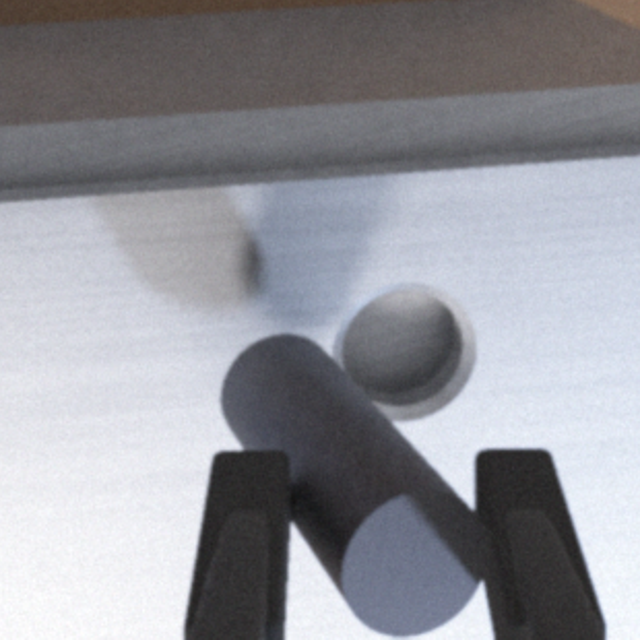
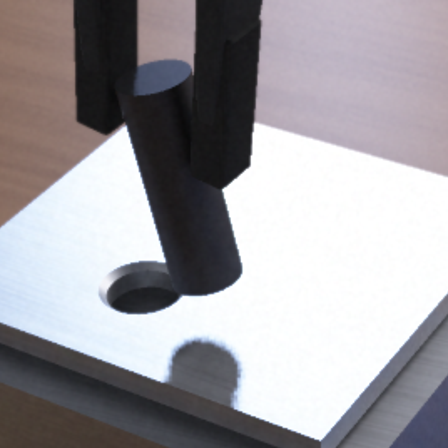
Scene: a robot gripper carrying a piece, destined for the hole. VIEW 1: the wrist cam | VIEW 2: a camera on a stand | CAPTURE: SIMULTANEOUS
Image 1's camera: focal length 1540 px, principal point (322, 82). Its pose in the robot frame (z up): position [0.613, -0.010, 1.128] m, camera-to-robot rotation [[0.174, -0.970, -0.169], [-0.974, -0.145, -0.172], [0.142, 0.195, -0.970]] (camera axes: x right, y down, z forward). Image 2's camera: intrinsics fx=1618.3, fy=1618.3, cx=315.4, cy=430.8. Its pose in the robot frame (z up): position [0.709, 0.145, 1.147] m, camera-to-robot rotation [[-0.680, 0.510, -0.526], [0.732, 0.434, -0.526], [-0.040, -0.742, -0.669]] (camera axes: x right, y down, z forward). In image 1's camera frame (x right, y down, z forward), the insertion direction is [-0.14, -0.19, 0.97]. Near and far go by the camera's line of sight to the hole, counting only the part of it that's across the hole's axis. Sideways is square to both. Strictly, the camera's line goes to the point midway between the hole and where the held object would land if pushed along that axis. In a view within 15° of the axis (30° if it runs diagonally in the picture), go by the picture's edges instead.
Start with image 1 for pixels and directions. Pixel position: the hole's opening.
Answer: (405, 352)

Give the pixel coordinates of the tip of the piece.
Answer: (279, 392)

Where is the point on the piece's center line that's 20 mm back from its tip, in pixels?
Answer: (339, 467)

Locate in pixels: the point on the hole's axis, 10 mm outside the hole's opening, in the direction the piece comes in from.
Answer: (422, 386)

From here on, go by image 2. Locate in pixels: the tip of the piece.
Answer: (207, 276)

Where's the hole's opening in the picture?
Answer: (142, 287)

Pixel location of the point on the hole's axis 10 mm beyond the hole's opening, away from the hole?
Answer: (137, 244)

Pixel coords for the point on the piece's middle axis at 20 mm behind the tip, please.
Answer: (181, 181)

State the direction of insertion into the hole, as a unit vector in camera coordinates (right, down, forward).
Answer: [0.04, 0.74, 0.67]

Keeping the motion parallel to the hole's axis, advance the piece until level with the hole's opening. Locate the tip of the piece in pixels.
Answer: (211, 310)

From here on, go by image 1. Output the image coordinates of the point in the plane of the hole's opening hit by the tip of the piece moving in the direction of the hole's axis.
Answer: (271, 365)

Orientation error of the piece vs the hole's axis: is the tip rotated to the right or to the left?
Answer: left

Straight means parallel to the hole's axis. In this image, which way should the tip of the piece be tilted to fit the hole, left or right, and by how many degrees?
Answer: Right, 9.7 degrees

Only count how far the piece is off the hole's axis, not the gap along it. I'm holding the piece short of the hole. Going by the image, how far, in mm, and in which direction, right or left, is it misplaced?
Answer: 15 mm, left

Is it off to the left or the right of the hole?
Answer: left

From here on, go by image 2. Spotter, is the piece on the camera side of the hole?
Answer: Yes
